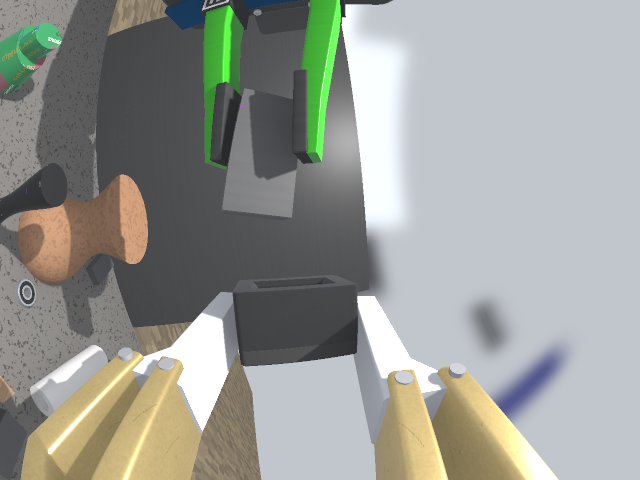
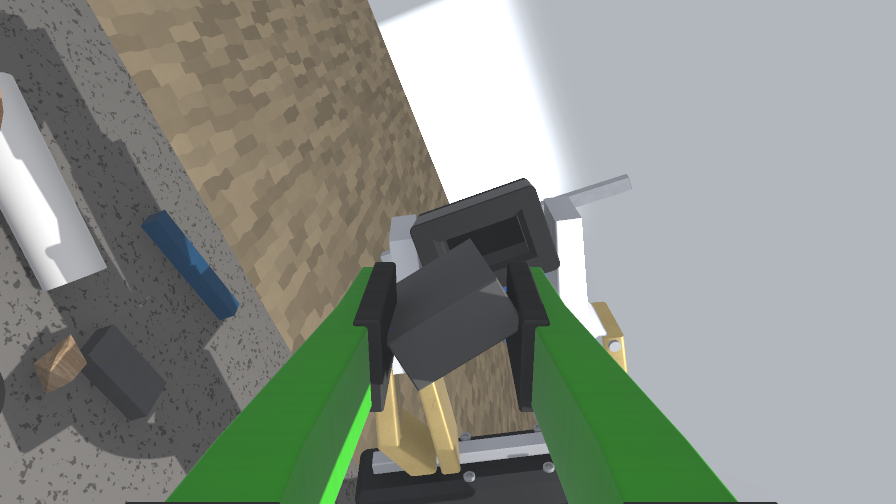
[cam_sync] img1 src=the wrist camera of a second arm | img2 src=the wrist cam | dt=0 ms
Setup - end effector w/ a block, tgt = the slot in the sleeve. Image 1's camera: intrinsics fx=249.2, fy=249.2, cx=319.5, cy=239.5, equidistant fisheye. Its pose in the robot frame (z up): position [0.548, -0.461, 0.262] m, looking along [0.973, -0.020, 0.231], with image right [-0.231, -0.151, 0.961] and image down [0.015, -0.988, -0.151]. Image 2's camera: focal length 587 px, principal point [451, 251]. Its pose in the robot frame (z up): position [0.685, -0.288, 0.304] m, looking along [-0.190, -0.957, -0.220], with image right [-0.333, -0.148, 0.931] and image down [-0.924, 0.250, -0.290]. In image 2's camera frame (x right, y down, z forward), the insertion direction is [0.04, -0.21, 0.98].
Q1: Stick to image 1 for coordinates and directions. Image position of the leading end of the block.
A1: [254, 216]

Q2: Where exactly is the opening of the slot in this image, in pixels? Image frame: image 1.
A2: [292, 282]

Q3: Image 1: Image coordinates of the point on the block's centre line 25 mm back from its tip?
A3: [262, 155]

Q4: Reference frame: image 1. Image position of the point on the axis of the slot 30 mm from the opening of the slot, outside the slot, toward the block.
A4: [289, 206]

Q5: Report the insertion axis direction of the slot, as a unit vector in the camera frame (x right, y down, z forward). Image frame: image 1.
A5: [0.04, 1.00, -0.01]

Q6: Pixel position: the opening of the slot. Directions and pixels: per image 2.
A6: [485, 248]

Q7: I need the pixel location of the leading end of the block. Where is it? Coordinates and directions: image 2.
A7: [441, 279]

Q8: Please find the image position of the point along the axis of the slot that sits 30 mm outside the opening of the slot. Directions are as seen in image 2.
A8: [486, 270]

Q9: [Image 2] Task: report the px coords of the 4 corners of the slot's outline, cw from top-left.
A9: [440, 243], [517, 216], [530, 253], [453, 279]

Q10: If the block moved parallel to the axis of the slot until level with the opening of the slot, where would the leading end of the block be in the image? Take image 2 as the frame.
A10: [446, 258]

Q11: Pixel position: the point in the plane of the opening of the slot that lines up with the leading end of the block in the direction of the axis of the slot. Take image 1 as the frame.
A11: [257, 284]

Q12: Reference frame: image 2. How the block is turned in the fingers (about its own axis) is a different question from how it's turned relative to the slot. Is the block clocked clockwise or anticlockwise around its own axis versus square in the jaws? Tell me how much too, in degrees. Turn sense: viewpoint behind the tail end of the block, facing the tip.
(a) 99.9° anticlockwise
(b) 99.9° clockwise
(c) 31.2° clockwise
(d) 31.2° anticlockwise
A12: d

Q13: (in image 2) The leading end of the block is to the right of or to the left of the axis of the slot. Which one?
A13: left

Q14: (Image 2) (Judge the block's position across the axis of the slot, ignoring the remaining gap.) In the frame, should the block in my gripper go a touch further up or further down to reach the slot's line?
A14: up

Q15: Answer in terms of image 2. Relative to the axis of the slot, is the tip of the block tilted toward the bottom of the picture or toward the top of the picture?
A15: down

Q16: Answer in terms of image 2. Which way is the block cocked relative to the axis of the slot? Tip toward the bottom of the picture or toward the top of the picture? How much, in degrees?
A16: 1.9° down

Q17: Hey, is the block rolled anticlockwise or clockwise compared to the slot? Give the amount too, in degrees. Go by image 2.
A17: 11.4° anticlockwise

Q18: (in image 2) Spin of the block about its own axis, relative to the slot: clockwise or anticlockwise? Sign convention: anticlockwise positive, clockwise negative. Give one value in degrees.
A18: +11.4

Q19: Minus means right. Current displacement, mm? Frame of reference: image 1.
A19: 13.5 mm

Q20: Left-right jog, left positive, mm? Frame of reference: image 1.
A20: -13.5 mm
